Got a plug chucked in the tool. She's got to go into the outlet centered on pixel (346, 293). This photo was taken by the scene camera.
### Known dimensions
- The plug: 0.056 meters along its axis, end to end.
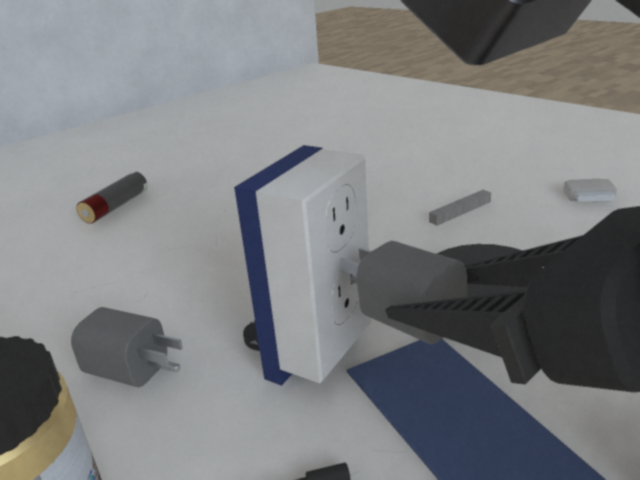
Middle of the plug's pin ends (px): (351, 267)
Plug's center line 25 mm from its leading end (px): (390, 282)
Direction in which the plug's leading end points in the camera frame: [-0.68, -0.24, 0.70]
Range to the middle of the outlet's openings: 30.0 cm
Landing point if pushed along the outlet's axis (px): (344, 265)
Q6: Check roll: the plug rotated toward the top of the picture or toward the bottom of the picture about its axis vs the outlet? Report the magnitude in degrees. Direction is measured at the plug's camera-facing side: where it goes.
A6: 0.0 degrees
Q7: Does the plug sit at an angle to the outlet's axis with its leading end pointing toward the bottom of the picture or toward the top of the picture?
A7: Up
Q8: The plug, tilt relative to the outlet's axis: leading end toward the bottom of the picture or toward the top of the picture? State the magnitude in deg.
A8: 5.7 degrees up
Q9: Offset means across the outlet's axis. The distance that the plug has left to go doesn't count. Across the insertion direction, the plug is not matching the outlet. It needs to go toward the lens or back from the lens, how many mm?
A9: Back from the lens, 10.2 mm.
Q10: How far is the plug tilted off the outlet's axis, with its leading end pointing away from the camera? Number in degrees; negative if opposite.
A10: 15.2
